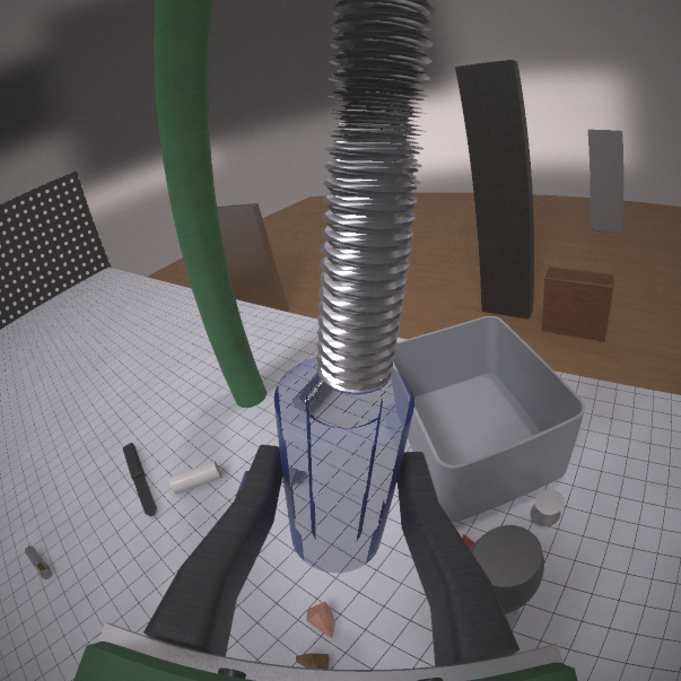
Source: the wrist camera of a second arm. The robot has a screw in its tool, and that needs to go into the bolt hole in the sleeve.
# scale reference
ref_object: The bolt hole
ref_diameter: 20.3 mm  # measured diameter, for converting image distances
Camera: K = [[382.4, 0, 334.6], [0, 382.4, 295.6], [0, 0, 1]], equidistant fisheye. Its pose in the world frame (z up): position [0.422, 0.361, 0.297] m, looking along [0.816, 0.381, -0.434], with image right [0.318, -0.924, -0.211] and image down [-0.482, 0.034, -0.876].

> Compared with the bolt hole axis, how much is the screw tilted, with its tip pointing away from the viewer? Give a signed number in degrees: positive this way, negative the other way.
-0.8
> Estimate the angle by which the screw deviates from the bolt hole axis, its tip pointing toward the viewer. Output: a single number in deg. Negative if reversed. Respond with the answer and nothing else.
0.8
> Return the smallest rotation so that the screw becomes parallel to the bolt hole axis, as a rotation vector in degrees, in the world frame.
[-1, -1, 0]
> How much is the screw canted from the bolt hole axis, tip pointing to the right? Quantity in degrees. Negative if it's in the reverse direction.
-1.6
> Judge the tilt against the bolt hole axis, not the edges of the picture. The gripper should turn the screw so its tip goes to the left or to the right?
So the tip goes to the right.
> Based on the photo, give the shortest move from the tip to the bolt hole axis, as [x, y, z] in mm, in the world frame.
[-3.4, 1.2, 0.5]
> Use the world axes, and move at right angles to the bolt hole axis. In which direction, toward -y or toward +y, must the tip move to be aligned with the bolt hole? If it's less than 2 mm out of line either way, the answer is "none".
none
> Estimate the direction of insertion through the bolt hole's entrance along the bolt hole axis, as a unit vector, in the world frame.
[-0.05, 0.23, -0.97]
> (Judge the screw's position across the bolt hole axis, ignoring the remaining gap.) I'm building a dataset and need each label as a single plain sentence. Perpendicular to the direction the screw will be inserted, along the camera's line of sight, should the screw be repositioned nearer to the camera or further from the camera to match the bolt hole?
It should be repositioned nearer to the camera.
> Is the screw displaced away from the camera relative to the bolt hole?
Yes
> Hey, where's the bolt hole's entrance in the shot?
(344, 394)
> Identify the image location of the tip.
(354, 371)
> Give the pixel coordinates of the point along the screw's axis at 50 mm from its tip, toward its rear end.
(372, 173)
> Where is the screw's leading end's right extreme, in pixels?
(388, 373)
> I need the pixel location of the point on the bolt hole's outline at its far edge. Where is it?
(346, 370)
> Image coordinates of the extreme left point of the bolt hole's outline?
(306, 391)
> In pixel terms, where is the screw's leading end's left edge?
(319, 368)
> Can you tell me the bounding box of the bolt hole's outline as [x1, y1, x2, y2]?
[305, 370, 383, 422]
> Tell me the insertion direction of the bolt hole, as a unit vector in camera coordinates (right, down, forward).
[-0.02, 0.88, 0.47]
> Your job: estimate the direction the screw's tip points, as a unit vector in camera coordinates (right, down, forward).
[-0.05, 0.89, 0.46]
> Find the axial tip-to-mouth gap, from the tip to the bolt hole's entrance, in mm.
6 mm
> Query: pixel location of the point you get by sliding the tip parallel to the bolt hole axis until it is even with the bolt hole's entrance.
(353, 387)
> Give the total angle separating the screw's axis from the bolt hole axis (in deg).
1.8 degrees
